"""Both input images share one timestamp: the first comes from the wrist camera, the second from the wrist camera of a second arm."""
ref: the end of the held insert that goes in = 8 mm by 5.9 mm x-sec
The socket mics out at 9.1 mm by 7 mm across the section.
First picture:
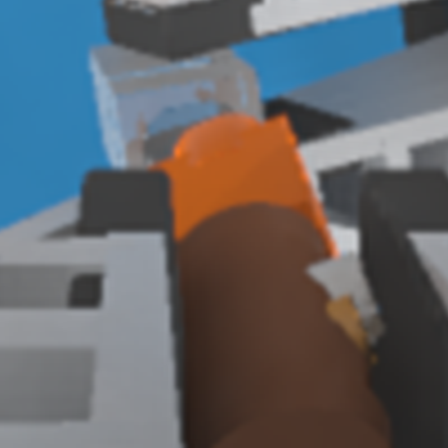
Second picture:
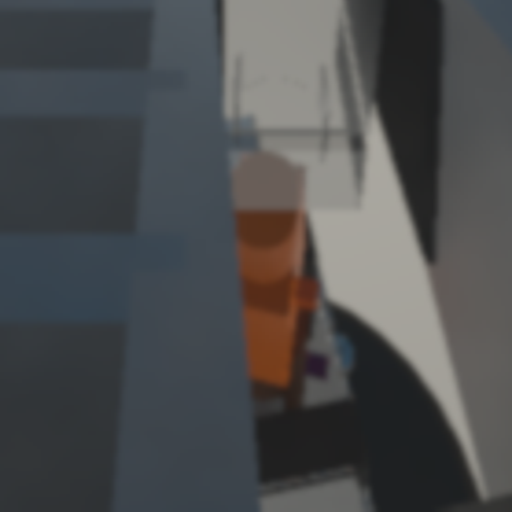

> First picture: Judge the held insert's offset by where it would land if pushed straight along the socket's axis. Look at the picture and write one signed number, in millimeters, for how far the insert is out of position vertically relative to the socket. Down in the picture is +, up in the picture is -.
-1 mm
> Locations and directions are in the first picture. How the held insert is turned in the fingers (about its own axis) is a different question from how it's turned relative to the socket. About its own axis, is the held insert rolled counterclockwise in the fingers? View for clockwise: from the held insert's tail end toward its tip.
yes
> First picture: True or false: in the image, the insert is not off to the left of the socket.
True
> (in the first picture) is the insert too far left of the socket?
no
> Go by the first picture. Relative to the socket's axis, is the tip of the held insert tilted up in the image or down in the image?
up
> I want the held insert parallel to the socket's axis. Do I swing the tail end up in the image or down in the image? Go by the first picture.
up
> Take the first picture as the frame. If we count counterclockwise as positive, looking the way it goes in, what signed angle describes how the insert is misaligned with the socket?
13°
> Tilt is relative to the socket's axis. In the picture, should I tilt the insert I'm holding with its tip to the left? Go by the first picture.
Yes
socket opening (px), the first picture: (195, 144)
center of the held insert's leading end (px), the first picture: (222, 151)
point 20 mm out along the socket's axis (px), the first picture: (250, 223)
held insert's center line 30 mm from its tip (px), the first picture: (261, 342)
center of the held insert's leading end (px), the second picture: (263, 198)
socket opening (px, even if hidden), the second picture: (278, 130)
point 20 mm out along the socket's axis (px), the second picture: (269, 286)
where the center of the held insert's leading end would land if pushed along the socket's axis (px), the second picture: (266, 143)
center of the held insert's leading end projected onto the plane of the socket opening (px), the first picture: (206, 130)
